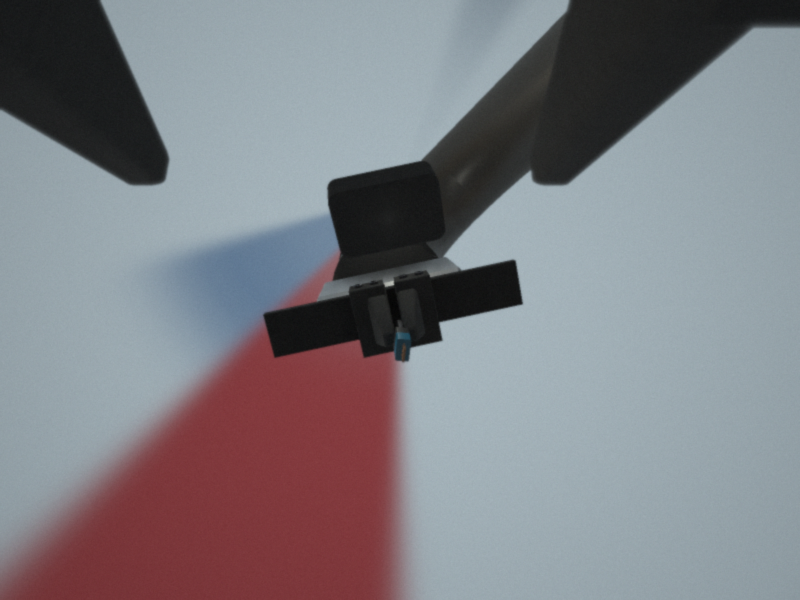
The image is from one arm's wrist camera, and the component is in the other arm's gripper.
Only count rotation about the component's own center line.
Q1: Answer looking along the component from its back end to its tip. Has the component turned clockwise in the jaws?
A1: no
